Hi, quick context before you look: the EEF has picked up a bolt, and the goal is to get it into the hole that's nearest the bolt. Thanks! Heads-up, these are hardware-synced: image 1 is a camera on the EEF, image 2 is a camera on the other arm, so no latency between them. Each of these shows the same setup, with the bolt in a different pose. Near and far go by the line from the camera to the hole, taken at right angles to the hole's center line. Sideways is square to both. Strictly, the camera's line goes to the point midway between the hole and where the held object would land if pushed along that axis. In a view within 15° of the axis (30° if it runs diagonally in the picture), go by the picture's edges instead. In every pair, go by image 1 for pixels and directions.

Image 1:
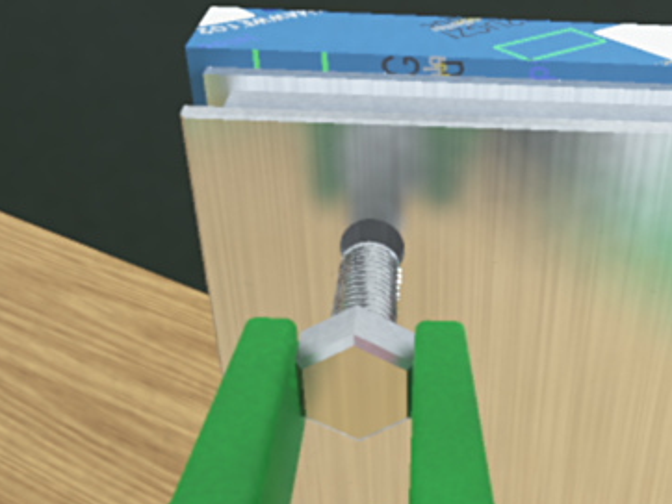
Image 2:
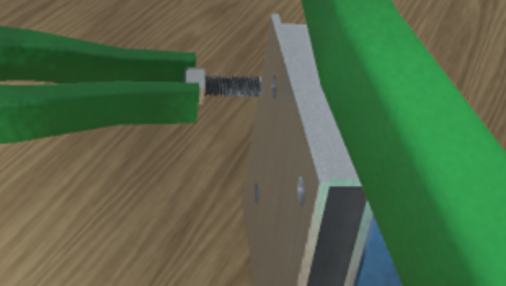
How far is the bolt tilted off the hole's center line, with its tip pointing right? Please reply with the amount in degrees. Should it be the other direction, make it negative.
0
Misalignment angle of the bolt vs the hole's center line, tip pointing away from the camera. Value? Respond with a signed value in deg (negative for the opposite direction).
0
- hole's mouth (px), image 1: (372, 248)
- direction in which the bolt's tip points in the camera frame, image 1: [-0.06, -0.62, 0.78]

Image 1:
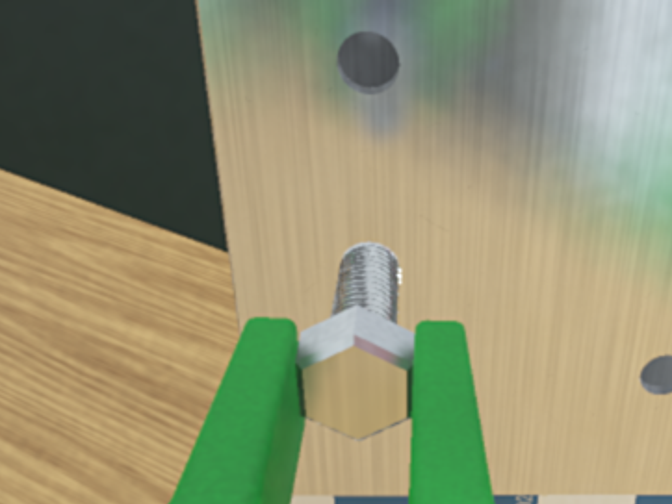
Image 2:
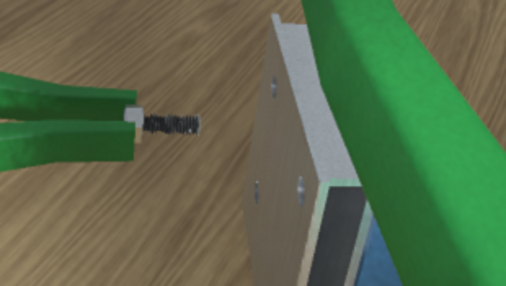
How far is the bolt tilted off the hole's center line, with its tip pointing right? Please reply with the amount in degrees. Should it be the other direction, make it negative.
1
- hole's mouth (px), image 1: (368, 63)
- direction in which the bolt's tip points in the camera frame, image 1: [-0.06, -0.62, 0.78]

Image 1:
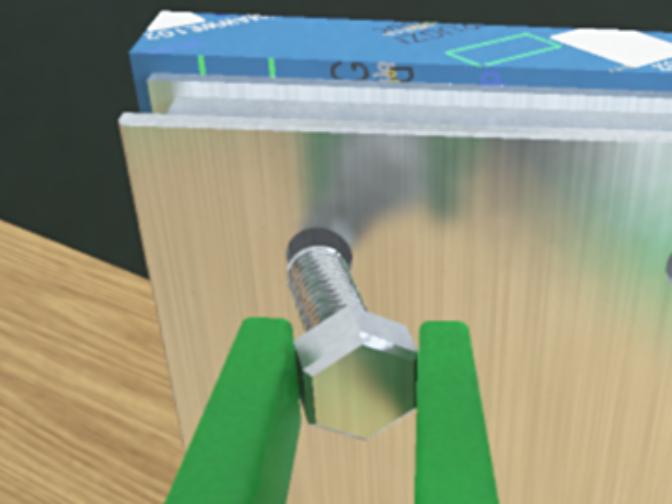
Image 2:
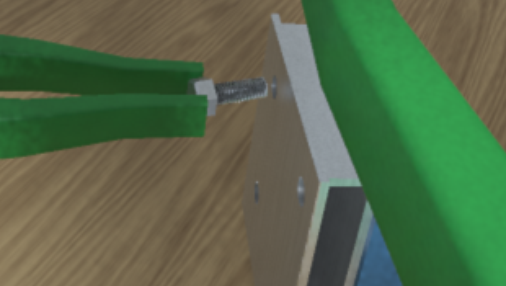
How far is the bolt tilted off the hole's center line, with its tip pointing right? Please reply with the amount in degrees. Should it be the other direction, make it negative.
-16
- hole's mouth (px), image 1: (319, 257)
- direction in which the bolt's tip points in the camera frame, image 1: [-0.34, -0.58, 0.74]

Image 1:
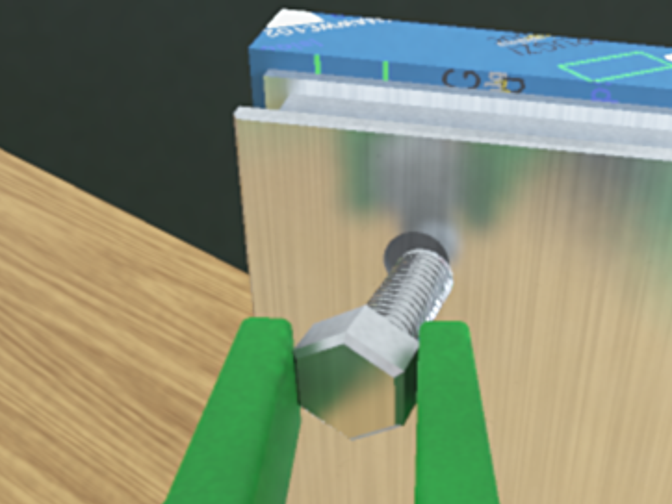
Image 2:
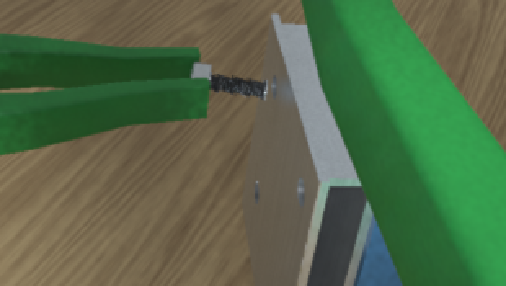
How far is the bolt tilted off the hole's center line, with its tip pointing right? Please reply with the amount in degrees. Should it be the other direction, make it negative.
11
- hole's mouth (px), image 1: (416, 261)
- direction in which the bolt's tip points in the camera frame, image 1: [0.24, -0.57, 0.78]

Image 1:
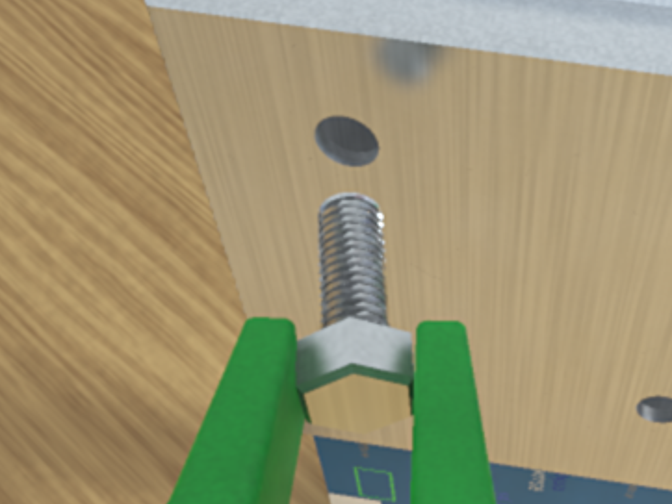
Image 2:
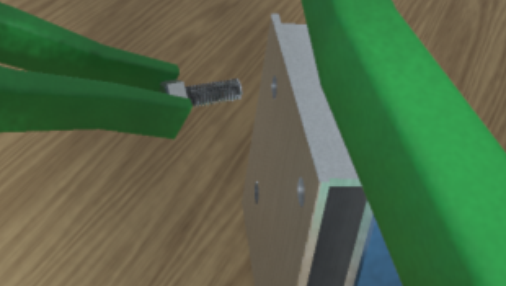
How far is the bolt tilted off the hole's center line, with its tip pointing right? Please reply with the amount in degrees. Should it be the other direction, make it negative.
-15
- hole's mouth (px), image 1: (346, 142)
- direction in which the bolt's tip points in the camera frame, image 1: [-0.12, -0.86, 0.50]
